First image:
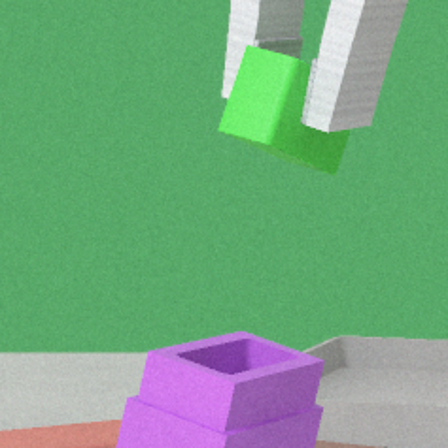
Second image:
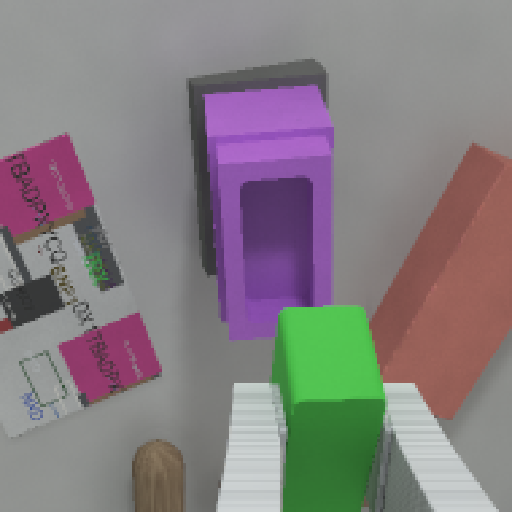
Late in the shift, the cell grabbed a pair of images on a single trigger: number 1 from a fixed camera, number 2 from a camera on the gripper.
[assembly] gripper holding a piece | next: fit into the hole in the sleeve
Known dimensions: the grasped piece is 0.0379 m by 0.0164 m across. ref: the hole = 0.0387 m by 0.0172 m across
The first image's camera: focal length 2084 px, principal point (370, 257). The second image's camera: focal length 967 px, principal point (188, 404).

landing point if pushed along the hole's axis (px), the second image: (286, 252)
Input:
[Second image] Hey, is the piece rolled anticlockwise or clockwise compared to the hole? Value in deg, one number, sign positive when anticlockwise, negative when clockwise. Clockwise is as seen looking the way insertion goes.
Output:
-5
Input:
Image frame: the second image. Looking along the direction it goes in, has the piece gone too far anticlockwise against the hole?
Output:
No
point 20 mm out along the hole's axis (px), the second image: (285, 292)
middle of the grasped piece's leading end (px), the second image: (312, 375)
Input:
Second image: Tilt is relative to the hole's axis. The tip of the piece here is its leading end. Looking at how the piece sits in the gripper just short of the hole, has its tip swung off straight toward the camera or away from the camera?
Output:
Its tip has swung 14° toward the camera.
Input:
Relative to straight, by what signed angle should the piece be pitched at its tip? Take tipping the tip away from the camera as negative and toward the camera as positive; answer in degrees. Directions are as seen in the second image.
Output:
-14°
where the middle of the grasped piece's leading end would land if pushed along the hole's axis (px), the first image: (232, 353)
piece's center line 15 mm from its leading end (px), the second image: (322, 433)
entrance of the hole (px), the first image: (239, 355)
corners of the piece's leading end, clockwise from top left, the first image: (214, 129), (267, 144), (338, 177), (287, 162)
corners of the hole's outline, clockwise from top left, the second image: (239, 181), (312, 175), (313, 318), (246, 324)
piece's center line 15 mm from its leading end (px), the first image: (296, 98)
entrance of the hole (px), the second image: (278, 253)
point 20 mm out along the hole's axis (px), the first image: (255, 283)
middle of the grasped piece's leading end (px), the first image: (278, 153)
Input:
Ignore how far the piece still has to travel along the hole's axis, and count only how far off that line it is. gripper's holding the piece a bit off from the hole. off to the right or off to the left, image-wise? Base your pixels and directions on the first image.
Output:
to the left
